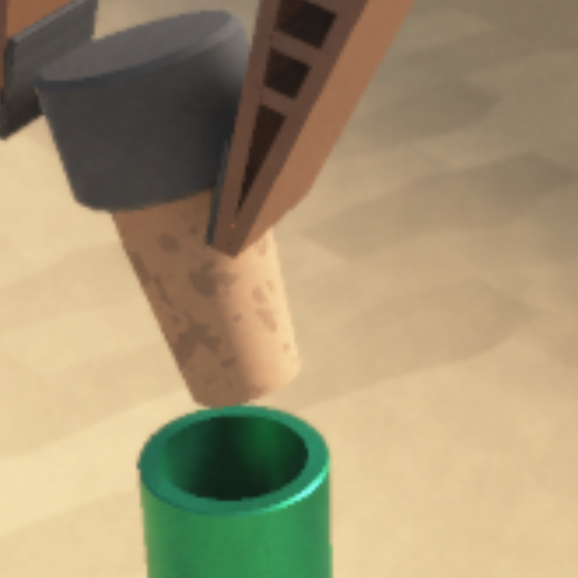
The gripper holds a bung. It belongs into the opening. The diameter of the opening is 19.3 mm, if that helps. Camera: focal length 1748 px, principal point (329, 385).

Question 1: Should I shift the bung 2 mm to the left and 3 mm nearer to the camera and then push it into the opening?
No. Swing the bung's rear end 14° to the right and 10° nearer to the camera, pivoting on its tip. Then make that move, and slide it straight in.
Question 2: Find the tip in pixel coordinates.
(245, 380)
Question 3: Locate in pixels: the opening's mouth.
(233, 456)
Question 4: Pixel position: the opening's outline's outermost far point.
(231, 414)
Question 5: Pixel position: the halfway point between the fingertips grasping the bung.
(142, 161)
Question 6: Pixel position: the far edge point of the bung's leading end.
(246, 358)
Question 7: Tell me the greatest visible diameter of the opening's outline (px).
149 px
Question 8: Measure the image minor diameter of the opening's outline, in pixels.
85 px
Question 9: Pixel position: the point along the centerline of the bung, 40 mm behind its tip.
(148, 83)
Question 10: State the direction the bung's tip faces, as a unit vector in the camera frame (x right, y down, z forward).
[0.27, 0.88, 0.39]
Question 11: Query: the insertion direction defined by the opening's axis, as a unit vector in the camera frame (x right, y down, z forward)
[0.02, 0.84, 0.54]
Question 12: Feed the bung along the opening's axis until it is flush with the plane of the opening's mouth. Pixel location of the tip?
(248, 440)
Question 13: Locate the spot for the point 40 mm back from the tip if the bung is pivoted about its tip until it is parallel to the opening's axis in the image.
(231, 88)
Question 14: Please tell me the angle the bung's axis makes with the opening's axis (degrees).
17°
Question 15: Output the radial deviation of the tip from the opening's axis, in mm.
4 mm
